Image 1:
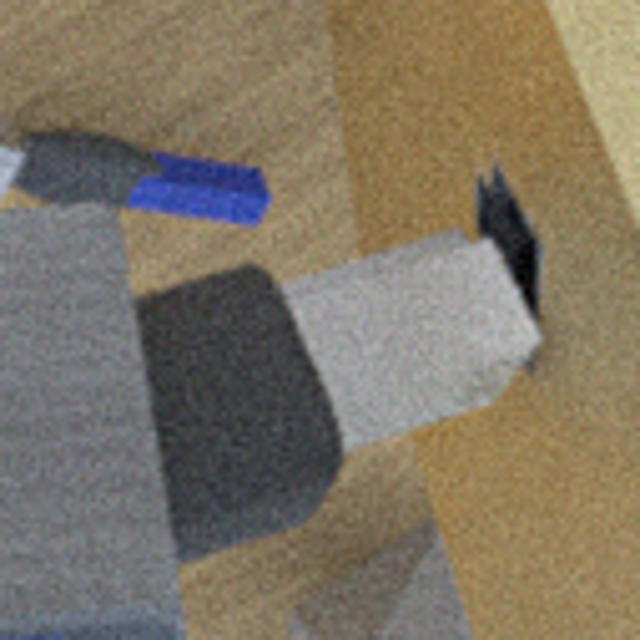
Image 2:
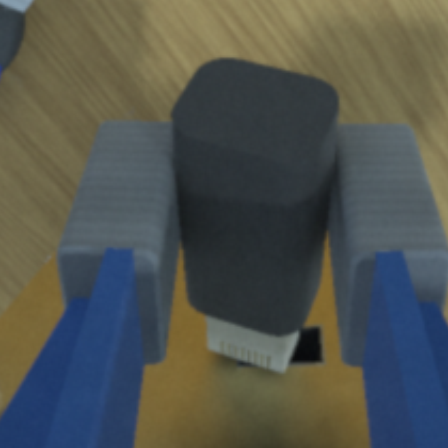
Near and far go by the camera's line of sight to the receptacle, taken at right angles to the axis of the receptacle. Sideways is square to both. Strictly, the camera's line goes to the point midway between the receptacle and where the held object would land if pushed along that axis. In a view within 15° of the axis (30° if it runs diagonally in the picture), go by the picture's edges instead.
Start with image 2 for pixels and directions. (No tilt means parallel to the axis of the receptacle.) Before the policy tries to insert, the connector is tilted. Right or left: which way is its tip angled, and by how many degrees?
Left, 2.0 degrees
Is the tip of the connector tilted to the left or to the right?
The tip is tilted to the left.
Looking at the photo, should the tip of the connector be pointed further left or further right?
It should be pointed further right.
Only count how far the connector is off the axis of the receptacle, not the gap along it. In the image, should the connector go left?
No
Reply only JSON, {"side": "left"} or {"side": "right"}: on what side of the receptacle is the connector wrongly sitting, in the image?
{"side": "left"}
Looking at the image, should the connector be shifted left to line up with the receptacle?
No
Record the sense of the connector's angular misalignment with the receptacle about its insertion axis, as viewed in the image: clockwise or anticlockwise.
clockwise
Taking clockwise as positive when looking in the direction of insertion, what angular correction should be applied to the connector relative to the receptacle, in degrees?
-20.2°
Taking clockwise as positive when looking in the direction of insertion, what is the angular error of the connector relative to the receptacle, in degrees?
20.2°
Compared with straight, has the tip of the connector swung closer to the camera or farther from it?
farther
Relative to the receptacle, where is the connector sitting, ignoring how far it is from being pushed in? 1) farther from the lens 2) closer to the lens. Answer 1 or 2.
2
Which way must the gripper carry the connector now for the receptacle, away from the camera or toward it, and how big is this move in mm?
Away from the camera, 0.6 mm.
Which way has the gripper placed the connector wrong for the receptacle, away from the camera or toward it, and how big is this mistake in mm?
Toward the camera, 0.6 mm.
